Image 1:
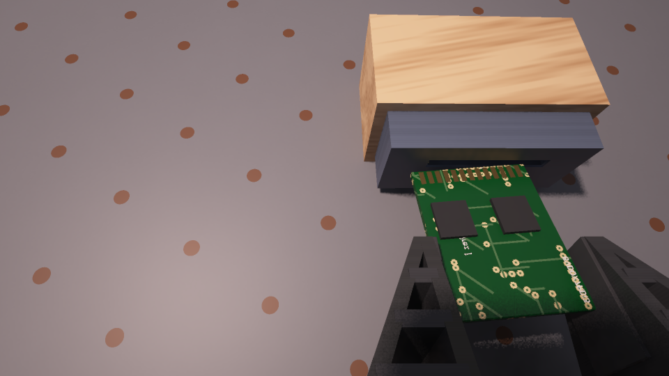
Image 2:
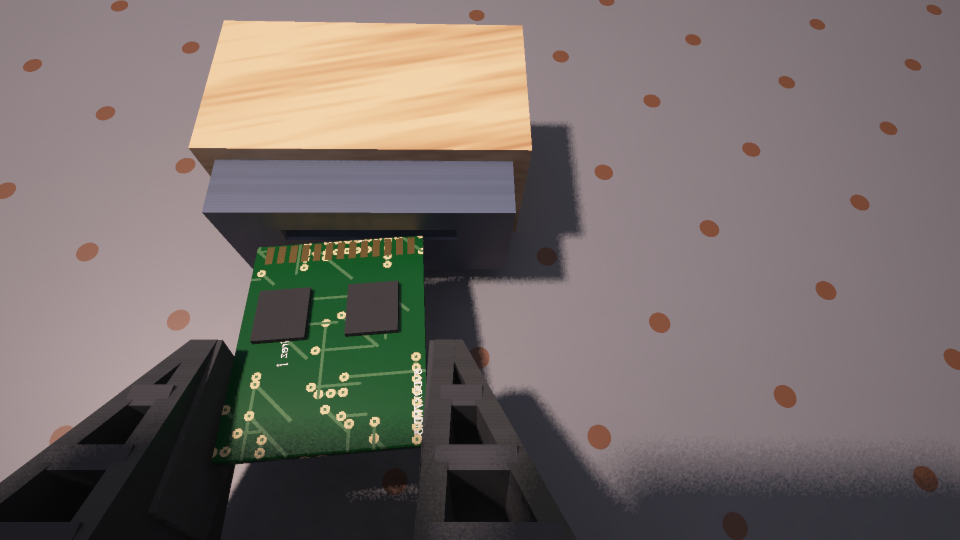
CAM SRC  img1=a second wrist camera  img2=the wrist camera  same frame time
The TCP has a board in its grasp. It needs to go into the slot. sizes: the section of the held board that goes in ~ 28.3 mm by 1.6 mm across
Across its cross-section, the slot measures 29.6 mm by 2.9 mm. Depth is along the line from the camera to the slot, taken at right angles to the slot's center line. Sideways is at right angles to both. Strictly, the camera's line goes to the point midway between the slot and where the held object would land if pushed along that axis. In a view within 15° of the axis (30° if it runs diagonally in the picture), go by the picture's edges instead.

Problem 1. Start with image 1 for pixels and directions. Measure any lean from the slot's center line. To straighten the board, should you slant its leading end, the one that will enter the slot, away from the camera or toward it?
toward
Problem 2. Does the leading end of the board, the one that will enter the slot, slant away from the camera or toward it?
away
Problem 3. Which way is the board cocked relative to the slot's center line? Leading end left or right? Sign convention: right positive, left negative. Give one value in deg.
-8
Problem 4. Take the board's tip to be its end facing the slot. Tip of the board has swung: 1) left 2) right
1
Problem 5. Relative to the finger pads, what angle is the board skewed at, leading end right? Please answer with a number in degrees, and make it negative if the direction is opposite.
-5
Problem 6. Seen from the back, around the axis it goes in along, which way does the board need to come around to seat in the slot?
Clockwise
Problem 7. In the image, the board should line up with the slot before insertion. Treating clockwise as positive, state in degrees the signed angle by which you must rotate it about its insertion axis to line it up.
+2°
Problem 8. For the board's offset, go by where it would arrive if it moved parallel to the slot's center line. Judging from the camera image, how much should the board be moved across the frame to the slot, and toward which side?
5.1 mm toward the right
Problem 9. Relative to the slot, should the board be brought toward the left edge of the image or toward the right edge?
It should be brought toward the right edge.
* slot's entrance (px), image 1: [487, 163]
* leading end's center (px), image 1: [466, 169]
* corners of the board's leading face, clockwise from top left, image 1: [411, 171], [522, 163], [519, 167], [410, 175]
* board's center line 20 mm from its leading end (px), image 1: [494, 241]
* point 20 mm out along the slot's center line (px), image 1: [505, 241]
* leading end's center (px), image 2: [342, 243]
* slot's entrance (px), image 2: [371, 235]
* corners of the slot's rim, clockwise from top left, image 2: [283, 231], [456, 231], [456, 238], [288, 239]
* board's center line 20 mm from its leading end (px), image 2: [332, 346]
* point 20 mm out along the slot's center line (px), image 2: [362, 346]
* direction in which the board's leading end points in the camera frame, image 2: [-0.08, -0.81, 0.58]
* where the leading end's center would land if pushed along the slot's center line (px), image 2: [342, 237]
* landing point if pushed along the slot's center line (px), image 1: [465, 165]
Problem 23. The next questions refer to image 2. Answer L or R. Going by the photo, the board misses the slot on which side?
L
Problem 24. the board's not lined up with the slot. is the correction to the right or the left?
to the right
